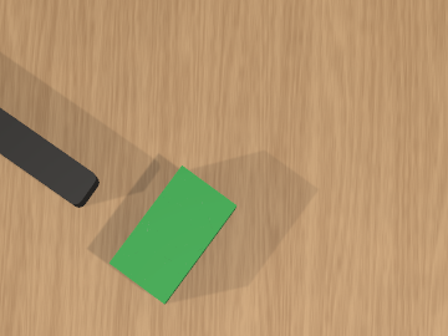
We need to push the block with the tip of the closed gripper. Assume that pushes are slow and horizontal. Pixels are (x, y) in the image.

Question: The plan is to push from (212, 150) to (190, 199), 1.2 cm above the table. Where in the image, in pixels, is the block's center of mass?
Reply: (173, 235)

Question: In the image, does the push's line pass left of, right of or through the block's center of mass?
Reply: Through it

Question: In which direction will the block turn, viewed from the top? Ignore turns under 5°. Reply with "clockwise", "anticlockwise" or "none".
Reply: none
